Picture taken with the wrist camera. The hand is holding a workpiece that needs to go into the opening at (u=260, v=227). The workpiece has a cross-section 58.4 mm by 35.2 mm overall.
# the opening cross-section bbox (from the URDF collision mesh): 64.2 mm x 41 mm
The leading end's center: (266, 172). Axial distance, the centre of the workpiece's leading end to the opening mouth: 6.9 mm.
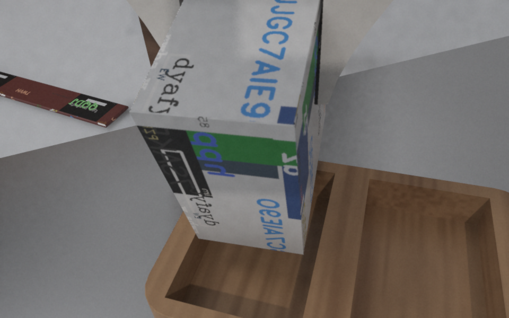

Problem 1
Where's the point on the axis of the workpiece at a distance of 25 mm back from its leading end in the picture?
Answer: (259, 128)
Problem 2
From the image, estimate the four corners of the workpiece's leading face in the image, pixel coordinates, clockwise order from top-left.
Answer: (238, 107), (325, 114), (303, 254), (198, 238)
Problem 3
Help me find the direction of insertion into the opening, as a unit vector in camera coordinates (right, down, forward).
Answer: [0.05, 0.74, 0.68]
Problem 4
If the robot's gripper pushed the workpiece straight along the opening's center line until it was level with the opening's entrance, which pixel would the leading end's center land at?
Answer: (267, 185)
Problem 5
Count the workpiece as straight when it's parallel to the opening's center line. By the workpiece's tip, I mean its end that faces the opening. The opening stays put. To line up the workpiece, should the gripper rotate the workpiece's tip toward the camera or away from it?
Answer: Rotate the tip 12° toward the camera.
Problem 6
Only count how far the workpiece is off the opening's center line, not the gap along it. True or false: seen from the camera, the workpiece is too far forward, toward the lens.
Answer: False
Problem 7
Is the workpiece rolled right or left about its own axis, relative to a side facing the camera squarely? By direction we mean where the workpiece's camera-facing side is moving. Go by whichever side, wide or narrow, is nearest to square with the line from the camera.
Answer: Left
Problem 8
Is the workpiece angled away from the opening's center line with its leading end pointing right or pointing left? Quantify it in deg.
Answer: 4 degrees right
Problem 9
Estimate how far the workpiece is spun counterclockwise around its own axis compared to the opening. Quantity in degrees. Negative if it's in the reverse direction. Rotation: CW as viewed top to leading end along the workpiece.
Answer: 3
